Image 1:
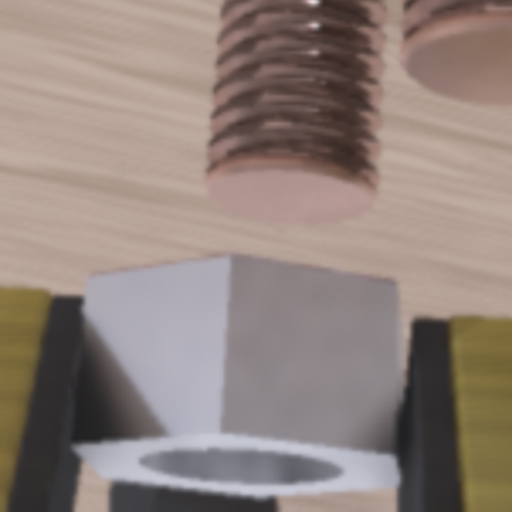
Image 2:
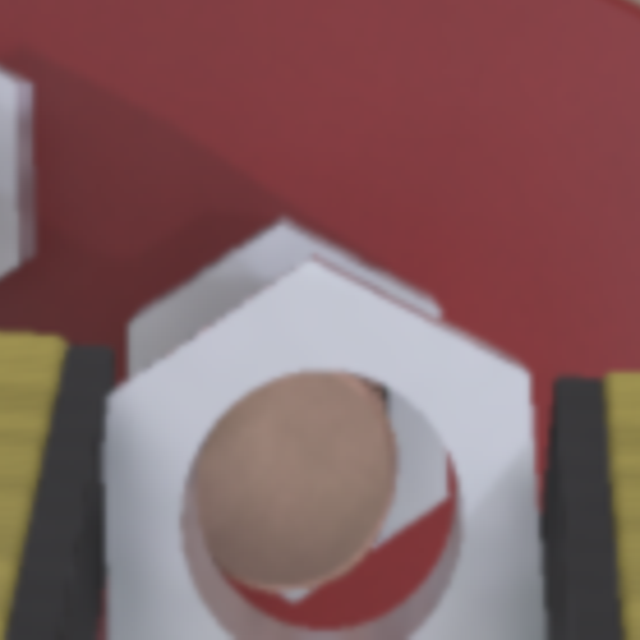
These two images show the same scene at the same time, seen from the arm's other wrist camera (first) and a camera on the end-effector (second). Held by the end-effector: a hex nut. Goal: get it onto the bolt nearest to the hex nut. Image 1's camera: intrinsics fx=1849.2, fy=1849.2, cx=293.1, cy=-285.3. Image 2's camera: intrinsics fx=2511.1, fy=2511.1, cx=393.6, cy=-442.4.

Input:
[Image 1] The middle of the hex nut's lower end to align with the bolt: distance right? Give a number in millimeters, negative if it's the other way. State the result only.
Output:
2.1
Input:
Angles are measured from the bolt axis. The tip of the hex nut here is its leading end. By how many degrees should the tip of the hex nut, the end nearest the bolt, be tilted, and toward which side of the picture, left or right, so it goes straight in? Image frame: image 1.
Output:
2° to the right
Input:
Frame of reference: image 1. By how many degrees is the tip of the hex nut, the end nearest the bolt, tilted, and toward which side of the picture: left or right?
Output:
2° to the left
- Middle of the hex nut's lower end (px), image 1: (250, 297)
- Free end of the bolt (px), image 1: (290, 198)
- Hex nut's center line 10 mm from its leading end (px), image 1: (241, 463)
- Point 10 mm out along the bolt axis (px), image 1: (279, 353)
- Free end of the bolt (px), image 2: (283, 472)
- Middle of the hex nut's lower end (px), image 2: (326, 490)
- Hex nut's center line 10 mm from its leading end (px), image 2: (322, 517)
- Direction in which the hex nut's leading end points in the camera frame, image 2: [-0.01, 0.24, 0.97]
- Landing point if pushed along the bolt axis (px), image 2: (325, 471)
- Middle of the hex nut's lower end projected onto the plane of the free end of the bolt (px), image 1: (258, 196)
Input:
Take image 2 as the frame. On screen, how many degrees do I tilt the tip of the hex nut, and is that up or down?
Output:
2°, up
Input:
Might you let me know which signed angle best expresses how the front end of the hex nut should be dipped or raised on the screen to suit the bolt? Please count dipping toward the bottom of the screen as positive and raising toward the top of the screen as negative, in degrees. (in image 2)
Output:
-2°
